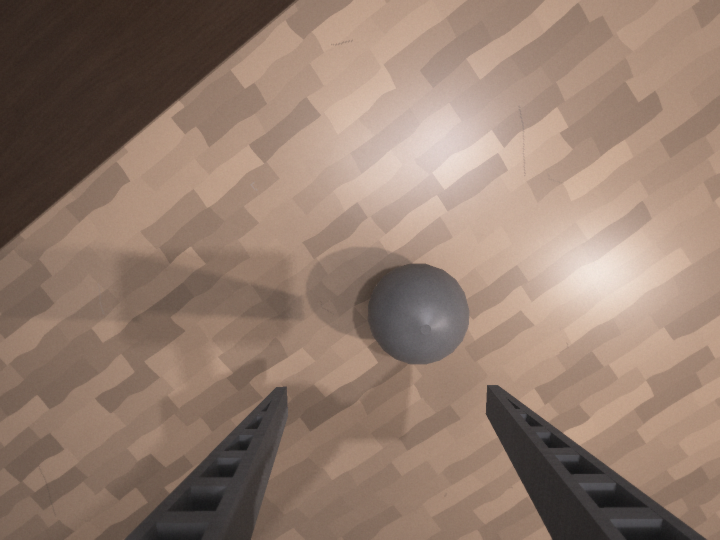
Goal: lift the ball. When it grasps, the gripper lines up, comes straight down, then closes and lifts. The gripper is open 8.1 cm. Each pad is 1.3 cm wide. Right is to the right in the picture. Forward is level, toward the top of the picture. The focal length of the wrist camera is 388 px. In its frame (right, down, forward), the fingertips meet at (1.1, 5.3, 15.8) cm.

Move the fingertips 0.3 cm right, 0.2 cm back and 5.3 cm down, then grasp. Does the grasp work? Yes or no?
No
